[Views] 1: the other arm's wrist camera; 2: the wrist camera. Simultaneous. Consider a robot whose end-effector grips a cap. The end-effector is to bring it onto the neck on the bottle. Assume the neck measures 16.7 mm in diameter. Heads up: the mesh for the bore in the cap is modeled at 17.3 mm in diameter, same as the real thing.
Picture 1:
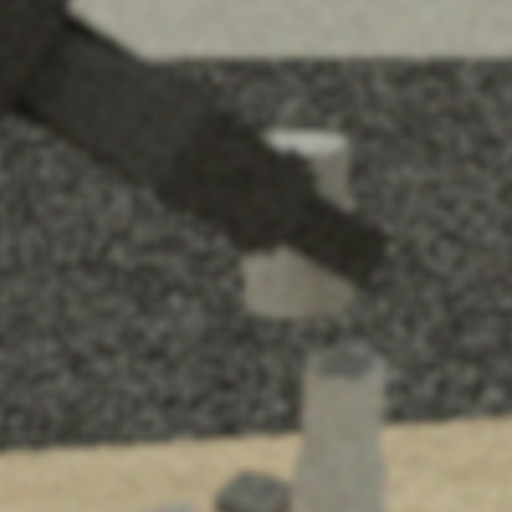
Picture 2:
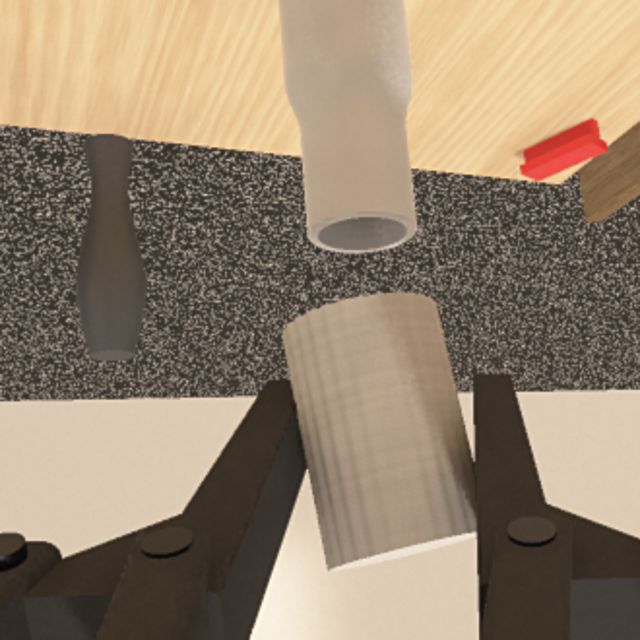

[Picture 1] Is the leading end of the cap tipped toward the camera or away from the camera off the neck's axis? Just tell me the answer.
toward
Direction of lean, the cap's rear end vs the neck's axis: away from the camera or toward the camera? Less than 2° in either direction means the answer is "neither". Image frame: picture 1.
away
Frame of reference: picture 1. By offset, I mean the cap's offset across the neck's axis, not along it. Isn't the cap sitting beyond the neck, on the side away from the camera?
No
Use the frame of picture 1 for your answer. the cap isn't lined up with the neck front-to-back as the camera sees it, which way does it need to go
back, away from the camera
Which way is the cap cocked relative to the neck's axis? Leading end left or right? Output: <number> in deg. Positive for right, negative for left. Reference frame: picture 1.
4.4
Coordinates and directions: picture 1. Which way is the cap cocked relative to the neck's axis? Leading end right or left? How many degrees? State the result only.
right, 4.4°
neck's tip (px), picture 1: (344, 363)
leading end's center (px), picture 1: (299, 300)
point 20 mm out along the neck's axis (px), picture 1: (348, 274)
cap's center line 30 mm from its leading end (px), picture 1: (292, 150)
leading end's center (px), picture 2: (360, 320)
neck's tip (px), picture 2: (363, 234)
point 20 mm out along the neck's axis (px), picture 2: (374, 360)
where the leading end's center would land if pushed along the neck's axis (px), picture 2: (349, 202)
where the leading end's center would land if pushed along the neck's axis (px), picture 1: (297, 379)
